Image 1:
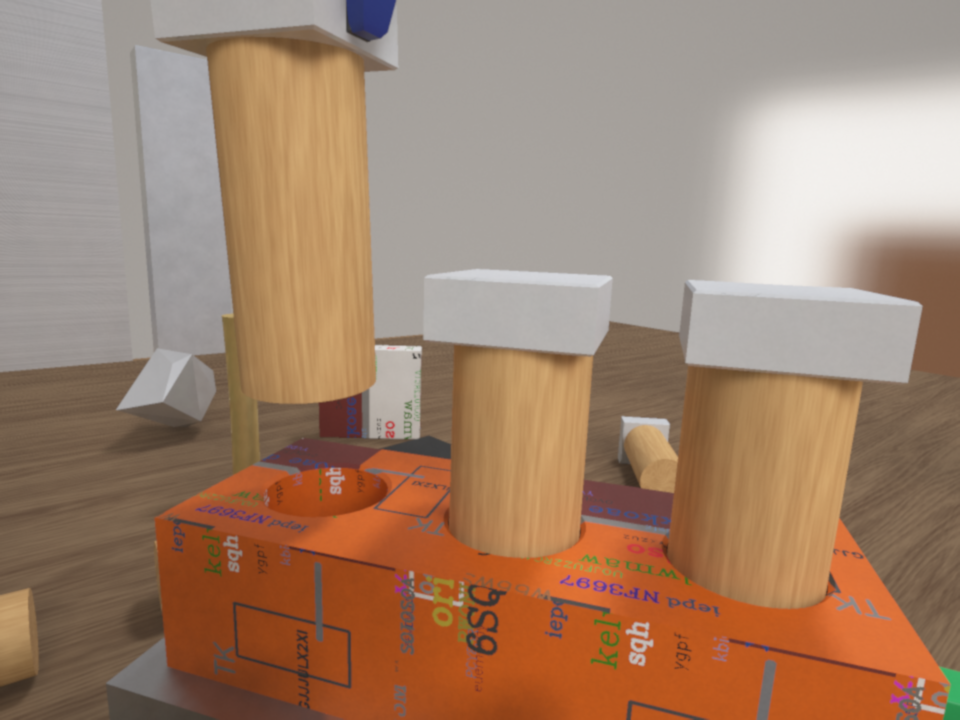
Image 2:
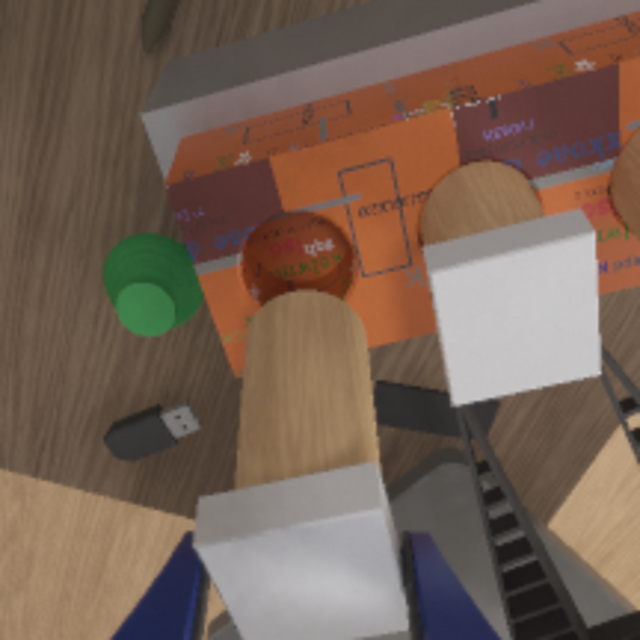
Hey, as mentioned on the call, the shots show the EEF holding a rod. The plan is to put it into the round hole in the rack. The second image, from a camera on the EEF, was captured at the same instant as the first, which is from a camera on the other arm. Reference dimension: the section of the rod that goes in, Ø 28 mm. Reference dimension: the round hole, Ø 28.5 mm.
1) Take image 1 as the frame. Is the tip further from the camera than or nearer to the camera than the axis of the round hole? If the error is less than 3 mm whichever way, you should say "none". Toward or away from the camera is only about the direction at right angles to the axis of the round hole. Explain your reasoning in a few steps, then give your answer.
Image 1: tip at (310, 382), round hole at (327, 487)
Image 2: tip at (306, 345), round hole at (297, 269)
Let g be the gap along the axis, d the offset away from image 1's camera, and s the offset to the right in image 1
s ≈ -3.1 mm
In image 1 it looks 22.5 mm out along the axis: 0.91 g + 0.4 d = 22.5
In image 2 it looks 16.7 mm out along the axis: 0.41 g - 0.6 d - 0.69 s = 16.7
Solving: g = 27.2 mm, d = -5.7 mm
Answer: Nearer
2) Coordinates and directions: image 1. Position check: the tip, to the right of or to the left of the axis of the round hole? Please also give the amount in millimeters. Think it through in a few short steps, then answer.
Tip at (310, 382), round hole at (327, 487)
Gap along the axis ≈ 27.2 mm
Pushed straight in, it lands at (313, 498)
Its miss has a component of 14.0 px to the left
Scale that way ≈ 4.5 px/mm
Offset = 14.0 / 4.5 = 3.1 mm
Answer: Left, 3.1 mm
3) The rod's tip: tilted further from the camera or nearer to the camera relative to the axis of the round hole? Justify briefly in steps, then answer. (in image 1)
Tip at (310, 382)
50 mm back along its center line: (293, 135)
If it were straight, that would be at (304, 138)
The difference has a component of 2.2 px nearer to the camera
At about 0.82 px/mm, that's 2.2 / 0.82 = 2.7 mm
Its tail end leans asin(2.7 / 50) = 3° that way, so its tip points further from the camera
Answer: Further
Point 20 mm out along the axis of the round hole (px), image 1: (325, 405)
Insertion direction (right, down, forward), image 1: [-0.04, 0.98, 0.20]
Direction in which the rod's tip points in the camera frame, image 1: [-0.01, 0.96, 0.26]
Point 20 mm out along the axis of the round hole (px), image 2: (296, 305)
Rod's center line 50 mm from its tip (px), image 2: (308, 489)
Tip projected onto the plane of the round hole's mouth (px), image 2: (306, 292)
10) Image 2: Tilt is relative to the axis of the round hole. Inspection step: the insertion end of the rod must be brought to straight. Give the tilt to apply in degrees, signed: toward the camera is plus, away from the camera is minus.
-4°
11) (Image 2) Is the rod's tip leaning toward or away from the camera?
It's leaning toward the camera.
